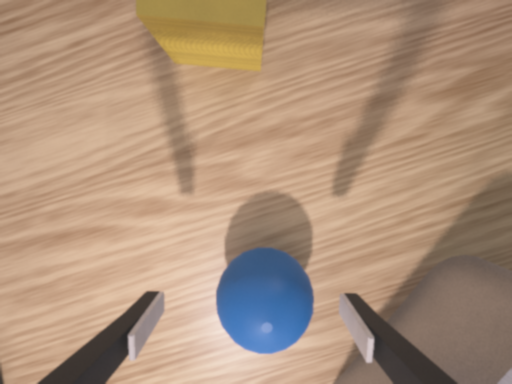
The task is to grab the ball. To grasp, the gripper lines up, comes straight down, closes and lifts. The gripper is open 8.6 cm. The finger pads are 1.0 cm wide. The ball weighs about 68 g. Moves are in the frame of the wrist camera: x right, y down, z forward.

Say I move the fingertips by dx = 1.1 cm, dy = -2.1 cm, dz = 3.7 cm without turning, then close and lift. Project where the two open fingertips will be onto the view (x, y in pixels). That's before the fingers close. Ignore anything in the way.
(203, 244) and (338, 245)

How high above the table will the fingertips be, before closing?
2.3 cm

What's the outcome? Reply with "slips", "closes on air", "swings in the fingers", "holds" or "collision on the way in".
slips
